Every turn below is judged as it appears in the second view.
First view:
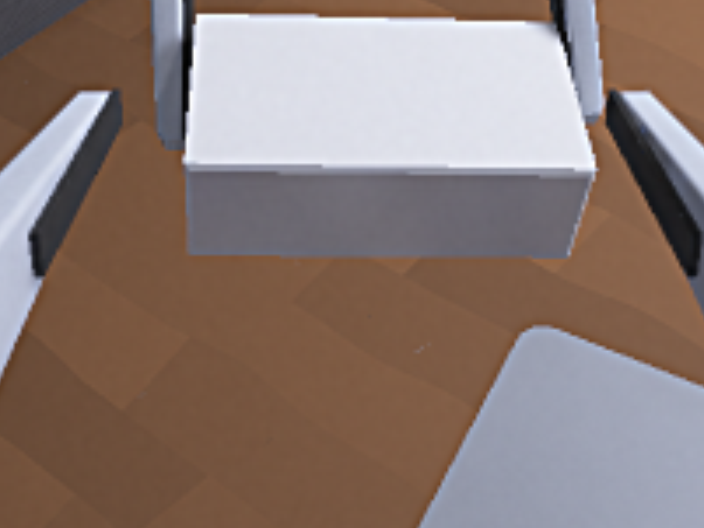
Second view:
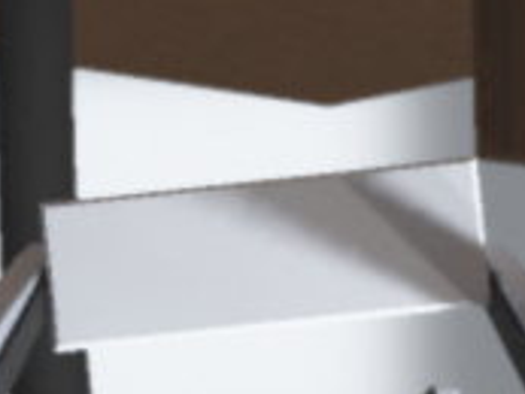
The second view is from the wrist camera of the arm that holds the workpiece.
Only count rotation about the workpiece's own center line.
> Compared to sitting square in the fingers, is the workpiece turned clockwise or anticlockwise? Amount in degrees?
Anticlockwise, 6 degrees

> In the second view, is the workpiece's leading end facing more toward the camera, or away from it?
Away

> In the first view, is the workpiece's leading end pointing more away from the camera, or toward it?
Toward

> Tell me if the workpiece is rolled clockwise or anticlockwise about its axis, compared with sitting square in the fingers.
Anticlockwise
